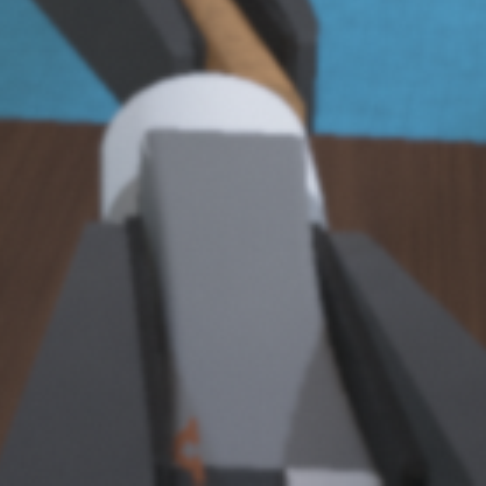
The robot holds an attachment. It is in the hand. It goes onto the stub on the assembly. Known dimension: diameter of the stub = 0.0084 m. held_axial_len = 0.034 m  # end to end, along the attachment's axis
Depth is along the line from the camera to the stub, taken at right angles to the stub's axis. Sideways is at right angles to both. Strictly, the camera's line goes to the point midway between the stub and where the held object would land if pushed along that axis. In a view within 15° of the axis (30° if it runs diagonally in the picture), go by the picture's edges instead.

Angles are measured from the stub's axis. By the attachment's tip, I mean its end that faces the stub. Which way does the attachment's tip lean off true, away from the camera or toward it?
Toward
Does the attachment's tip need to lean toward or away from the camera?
It needs to lean away from the camera.
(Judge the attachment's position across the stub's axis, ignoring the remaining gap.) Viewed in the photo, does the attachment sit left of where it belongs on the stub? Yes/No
Yes
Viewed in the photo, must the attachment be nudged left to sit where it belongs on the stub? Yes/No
No
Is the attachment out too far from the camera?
No
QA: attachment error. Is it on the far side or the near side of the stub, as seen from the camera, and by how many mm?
Near side, 5 mm
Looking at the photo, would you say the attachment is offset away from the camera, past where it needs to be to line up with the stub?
No
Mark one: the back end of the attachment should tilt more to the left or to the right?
right
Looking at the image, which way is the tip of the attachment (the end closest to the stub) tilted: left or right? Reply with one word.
right
